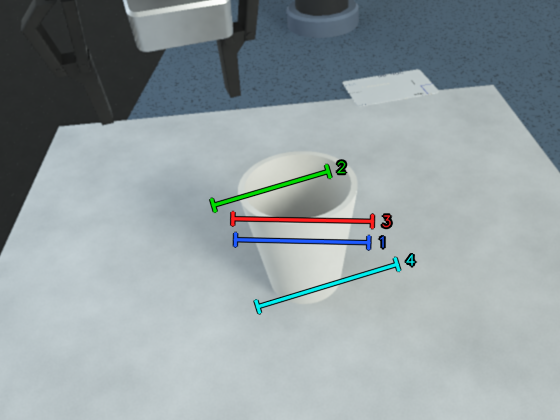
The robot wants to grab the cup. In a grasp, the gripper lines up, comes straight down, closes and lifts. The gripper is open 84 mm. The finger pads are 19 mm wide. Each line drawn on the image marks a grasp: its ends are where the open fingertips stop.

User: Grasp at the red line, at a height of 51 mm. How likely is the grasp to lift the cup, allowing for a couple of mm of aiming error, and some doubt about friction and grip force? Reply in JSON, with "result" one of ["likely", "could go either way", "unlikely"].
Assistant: {"result": "likely"}
